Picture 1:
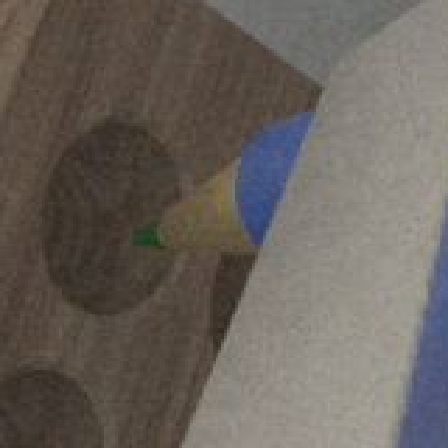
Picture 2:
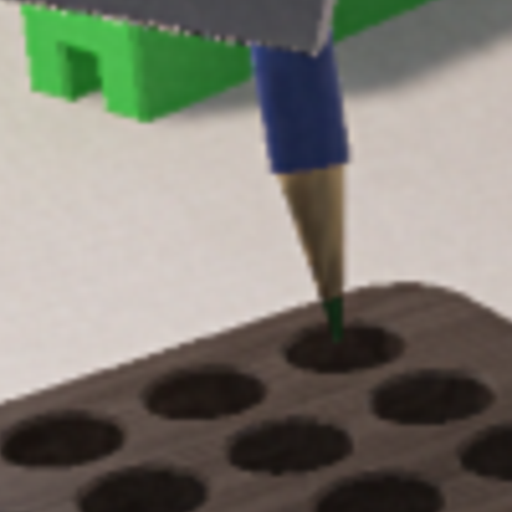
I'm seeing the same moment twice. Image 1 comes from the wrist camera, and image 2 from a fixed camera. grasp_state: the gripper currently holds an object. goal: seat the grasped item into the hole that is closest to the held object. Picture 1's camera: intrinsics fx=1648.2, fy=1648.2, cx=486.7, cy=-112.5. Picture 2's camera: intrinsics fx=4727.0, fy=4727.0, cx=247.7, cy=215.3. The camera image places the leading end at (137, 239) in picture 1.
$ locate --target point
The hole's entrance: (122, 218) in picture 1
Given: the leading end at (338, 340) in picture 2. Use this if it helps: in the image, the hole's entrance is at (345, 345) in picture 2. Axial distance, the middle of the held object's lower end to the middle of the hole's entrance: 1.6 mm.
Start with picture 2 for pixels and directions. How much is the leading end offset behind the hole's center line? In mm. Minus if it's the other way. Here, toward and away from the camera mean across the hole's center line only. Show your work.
Picture 2: leading end at (338, 340), hole at (345, 345)
Picture 1: leading end at (137, 239), hole at (122, 218)
Let g be the gap along the axis, d the offset away from picture 2's camera, and s the offset to the right in picture 2
s ≈ -0.8 mm
In picture 2 it looks 0.8 mm out along the axis: 0.91 g + 0.4 d = 0.8
In picture 1 it looks 1.4 mm out along the axis: 0.69 g - 0.48 d + 0.54 s = 1.4
Solving: g = 1.6 mm, d = -1.6 mm
Final answer: -1.6

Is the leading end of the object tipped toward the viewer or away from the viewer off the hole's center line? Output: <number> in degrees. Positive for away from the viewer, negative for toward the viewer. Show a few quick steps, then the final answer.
If it were straight, the object would be seen about 66° from end-on
It's seen about 83° from end-on
Its rear end leans 83 - 66 = 17° away from the viewer, so its leading end points toward the viewer
Final answer: -17

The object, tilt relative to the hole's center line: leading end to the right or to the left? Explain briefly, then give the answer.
Leading end at (338, 340)
30 mm back along its center line: (302, 114)
If it were straight, that would be at (317, 127)
The difference has a component of 14.1 px to the left
At about 7.73 px/mm, that's 14.1 / 7.73 = 1.8 mm
Its rear end leans asin(1.8 / 30) = 3° that way, so its leading end points to the right
Final answer: right
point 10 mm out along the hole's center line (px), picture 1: (209, 222)
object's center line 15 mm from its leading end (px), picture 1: (237, 210)
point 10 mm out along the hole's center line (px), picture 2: (338, 275)
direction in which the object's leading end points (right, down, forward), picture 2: [0.16, 0.98, 0.09]
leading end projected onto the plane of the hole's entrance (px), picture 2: (339, 351)
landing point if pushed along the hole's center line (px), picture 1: (124, 239)

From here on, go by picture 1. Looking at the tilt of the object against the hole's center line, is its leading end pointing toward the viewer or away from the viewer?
away

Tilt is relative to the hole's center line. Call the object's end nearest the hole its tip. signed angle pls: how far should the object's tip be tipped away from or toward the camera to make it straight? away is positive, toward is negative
-14°

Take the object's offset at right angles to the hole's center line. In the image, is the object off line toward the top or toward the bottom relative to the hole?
Toward the bottom
